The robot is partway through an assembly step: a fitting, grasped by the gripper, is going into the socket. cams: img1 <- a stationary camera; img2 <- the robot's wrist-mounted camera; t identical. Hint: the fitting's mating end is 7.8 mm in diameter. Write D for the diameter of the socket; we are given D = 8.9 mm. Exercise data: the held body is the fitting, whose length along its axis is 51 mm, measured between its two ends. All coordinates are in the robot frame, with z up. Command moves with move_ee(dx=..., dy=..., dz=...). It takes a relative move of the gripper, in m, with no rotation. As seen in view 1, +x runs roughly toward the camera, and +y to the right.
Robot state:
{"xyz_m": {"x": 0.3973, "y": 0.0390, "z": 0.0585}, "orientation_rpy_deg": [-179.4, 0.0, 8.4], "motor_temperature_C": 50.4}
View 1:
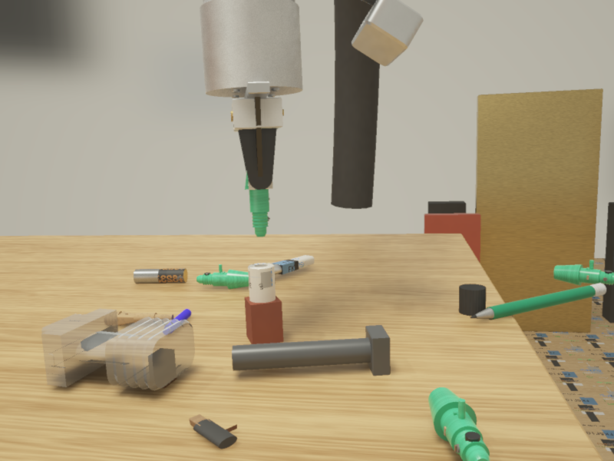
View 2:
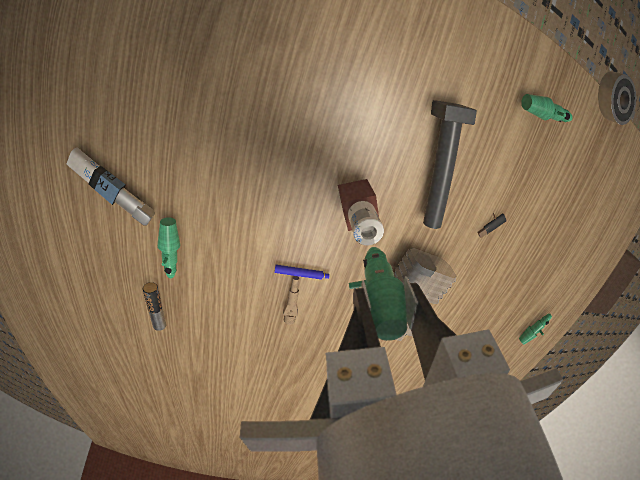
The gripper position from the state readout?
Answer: {"x": 0.3973, "y": 0.0390, "z": 0.0585}
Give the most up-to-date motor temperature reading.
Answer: 50.4 C
